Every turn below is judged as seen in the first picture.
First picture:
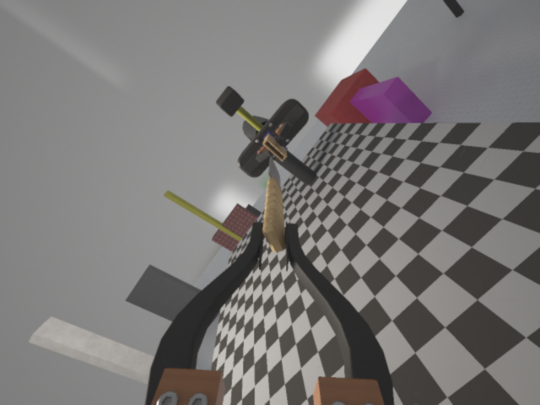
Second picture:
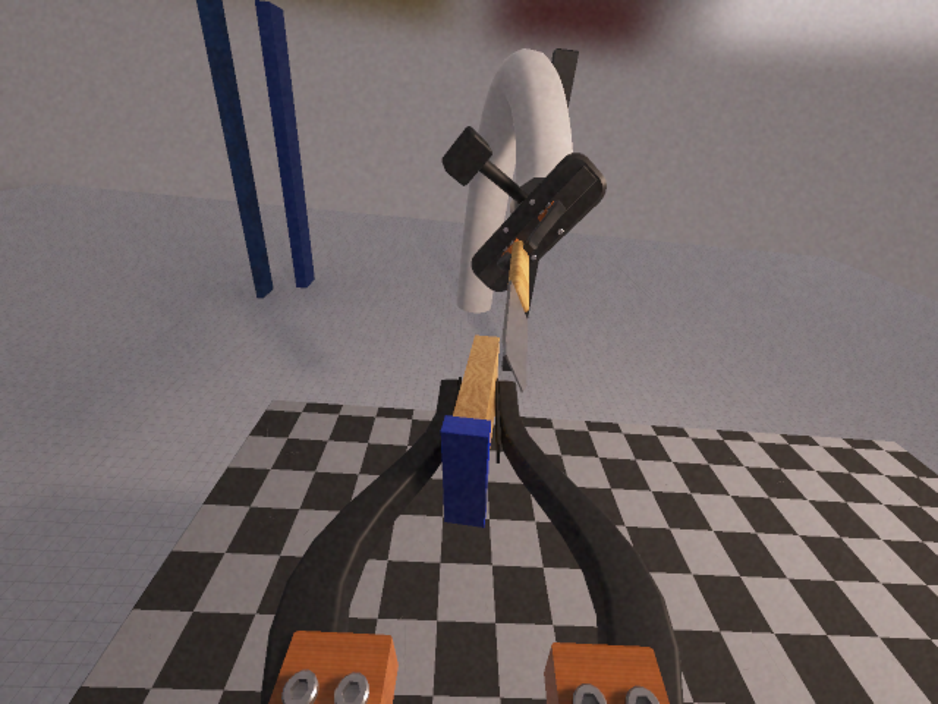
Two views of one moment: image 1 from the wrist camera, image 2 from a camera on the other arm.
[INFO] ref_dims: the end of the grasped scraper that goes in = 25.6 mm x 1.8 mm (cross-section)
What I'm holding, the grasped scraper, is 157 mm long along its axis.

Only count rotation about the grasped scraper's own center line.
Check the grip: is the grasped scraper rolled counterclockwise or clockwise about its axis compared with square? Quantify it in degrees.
25° counterclockwise
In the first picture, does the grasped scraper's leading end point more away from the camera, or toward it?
away
